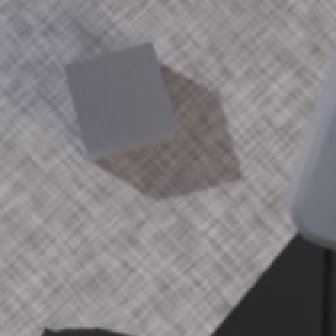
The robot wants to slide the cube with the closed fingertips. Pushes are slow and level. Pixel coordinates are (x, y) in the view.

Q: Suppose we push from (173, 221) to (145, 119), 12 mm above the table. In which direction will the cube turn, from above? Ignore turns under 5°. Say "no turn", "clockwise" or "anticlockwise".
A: anticlockwise
